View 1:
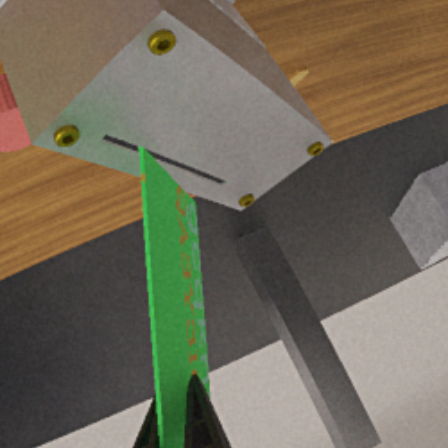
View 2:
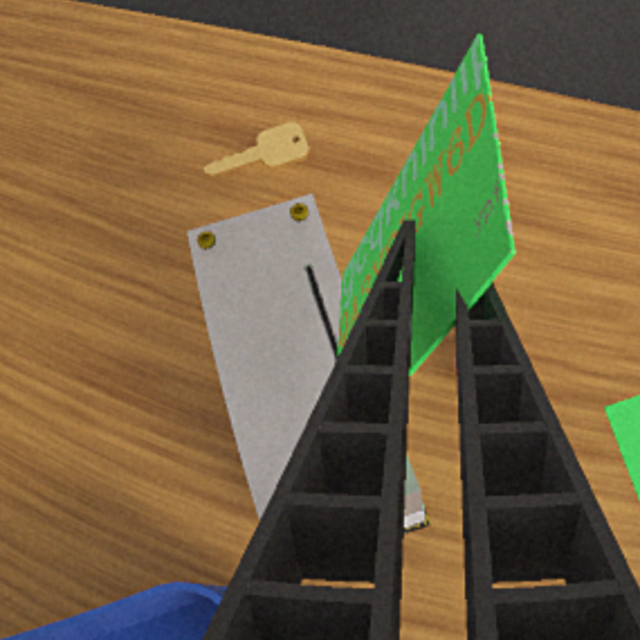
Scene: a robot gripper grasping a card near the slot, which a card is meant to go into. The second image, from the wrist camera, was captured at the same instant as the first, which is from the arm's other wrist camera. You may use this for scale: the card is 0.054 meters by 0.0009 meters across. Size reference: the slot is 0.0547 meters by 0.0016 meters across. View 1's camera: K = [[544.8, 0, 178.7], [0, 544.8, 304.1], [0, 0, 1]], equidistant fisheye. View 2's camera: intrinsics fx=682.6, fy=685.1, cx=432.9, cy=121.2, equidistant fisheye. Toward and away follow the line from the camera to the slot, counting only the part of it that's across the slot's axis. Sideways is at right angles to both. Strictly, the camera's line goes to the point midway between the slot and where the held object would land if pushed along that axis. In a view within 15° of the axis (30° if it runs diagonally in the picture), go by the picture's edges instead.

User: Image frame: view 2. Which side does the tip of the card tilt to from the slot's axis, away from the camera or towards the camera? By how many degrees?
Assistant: 1° towards
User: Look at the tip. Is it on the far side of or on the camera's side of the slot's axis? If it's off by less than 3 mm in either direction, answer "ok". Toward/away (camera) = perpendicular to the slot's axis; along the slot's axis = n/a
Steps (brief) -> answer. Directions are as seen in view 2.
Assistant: View 2: tip at (338,359), slot at (336,350)
View 1: tip at (172,179), slot at (173,163)
Let g be the gap along the axis, d the offset away from view 2's camera, and s the offset to the right in view 2
s ≈ -0.1 mm
In view 2 it looks -2.5 mm out along the axis: 0.36 g + 0.93 d = -2.5
In view 1 it looks 3.4 mm out along the axis: 0.86 g + 0.47 d + 0.21 s = 3.4
Solving: g = 6.9 mm, d = -5.4 mm
So: camera's side
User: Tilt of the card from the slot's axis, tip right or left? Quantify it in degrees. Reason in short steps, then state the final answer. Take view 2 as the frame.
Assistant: Tip at (338,359)
50 mm back along its center line: (413,248)
If it were straight, that would be at (309,273)
The difference has a component of 107.7 px right
At about 5.07 px/mm, that's 107.7 / 5.07 = 21.2 mm
Its tail end leans asin(21.2 / 50) = 25° that way, so its tip points left
So: 25° left
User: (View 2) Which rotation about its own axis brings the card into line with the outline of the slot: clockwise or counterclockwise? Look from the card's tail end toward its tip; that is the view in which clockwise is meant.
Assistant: counterclockwise
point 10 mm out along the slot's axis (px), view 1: (188,192)
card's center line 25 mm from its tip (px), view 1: (179,276)
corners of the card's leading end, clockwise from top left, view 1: (140,148), (144,148), (194,201), (191,201)
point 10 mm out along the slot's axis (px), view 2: (331,337)
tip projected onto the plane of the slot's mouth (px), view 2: (341,368)
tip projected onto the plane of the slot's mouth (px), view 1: (161,159)
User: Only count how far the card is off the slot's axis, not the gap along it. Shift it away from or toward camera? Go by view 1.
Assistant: Away
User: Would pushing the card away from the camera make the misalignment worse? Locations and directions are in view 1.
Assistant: No
